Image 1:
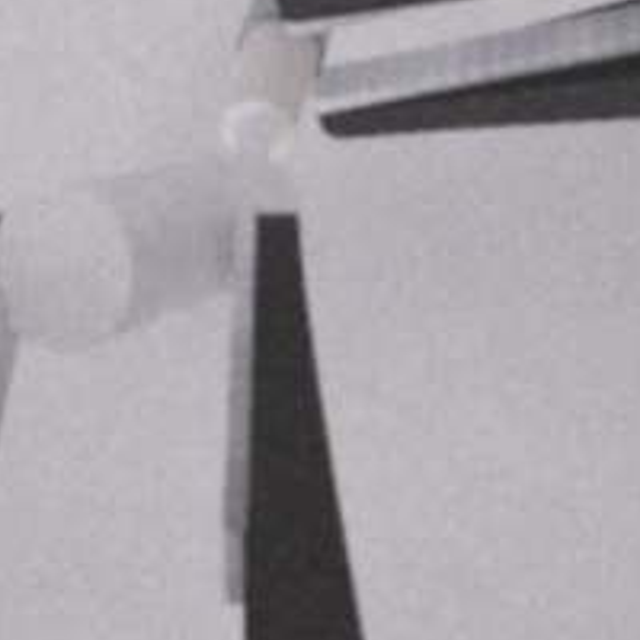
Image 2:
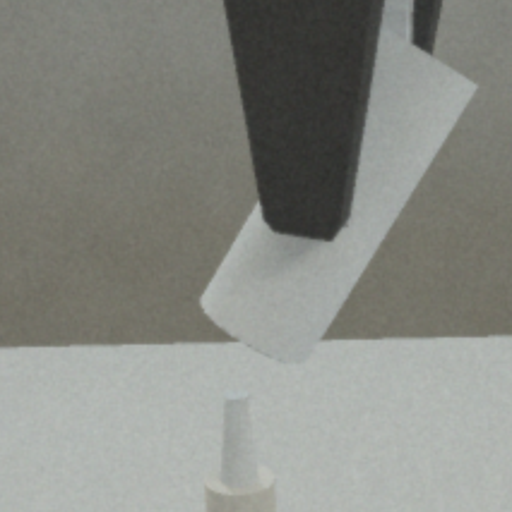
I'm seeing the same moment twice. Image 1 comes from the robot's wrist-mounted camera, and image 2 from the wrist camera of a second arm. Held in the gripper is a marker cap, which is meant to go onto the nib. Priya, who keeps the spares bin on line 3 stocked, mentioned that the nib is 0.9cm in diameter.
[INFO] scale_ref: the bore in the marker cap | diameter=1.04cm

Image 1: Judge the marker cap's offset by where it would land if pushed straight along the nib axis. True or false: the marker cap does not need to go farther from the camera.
False

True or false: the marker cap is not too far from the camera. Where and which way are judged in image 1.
True

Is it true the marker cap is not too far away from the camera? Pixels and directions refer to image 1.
Yes

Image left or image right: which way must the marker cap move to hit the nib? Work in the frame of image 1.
Image left

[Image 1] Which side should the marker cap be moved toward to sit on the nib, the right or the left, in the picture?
left

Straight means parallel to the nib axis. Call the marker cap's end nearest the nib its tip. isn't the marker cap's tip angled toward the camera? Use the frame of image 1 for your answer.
no

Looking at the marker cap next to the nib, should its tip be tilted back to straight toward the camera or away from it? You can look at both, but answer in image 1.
Its tip should be tilted back toward the camera.

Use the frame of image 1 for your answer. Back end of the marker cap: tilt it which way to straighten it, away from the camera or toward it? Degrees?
Away from the camera, 24°

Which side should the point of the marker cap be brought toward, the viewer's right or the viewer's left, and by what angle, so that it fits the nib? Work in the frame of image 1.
The viewer's left, 22°

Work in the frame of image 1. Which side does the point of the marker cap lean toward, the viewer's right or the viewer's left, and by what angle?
The viewer's right, 22°

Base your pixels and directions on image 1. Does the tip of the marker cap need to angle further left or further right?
Further left
